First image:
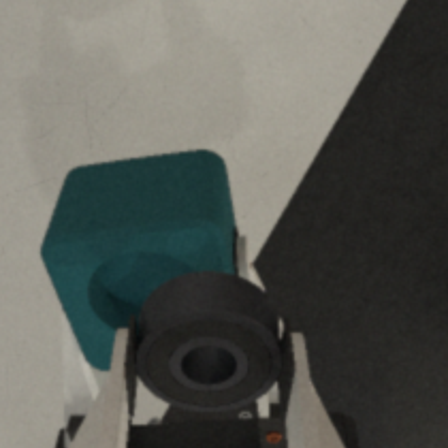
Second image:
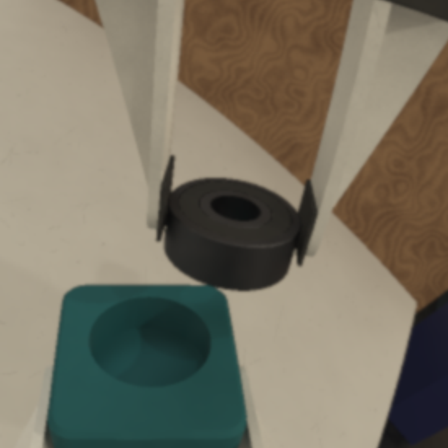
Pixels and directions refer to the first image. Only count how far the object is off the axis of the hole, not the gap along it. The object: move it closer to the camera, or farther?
Farther
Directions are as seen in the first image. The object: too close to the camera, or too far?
Too close
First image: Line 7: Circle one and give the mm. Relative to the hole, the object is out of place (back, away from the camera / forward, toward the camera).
Forward, toward the camera, 14 mm
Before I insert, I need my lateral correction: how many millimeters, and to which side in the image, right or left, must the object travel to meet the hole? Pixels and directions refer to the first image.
15 mm, left
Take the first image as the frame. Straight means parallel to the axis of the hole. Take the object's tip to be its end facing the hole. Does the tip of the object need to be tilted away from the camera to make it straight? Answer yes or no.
no
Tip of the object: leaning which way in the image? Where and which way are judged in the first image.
Left
